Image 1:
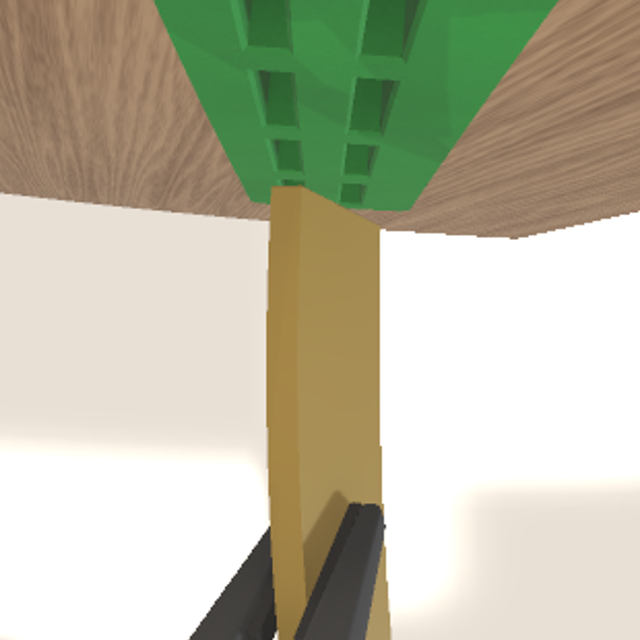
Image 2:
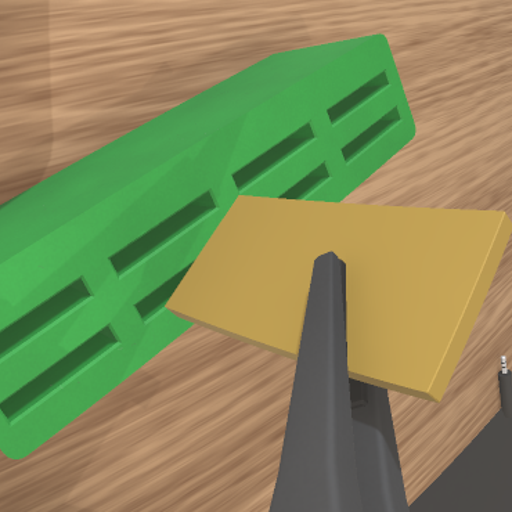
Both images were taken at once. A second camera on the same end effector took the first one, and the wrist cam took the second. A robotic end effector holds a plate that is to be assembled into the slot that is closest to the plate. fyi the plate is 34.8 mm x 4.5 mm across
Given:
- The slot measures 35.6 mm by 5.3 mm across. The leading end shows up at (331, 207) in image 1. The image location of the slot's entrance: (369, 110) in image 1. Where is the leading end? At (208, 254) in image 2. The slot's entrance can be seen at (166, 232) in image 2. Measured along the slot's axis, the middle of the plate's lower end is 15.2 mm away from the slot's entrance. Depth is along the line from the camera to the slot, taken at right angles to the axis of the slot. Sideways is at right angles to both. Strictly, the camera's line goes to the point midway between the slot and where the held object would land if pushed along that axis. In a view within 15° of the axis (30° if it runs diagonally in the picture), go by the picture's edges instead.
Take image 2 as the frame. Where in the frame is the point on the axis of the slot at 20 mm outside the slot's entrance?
(210, 239)
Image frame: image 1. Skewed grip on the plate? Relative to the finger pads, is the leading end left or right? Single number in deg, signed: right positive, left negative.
-1
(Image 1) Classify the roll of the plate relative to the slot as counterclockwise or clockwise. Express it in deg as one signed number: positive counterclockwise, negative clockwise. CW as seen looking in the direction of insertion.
21
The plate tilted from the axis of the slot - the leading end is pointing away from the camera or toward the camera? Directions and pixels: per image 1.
away
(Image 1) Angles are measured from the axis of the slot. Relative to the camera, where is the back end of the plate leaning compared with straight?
Toward the camera
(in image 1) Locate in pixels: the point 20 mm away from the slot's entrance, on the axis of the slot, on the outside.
(364, 240)
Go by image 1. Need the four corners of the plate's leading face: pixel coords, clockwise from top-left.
(271, 185), (302, 184), (380, 225), (355, 225)
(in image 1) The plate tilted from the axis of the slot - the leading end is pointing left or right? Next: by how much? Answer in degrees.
0 degrees
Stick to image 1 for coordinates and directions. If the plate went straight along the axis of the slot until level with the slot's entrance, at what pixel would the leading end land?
(337, 108)
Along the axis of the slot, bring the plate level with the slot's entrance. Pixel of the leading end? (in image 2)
(175, 247)
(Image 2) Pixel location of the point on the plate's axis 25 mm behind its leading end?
(272, 268)
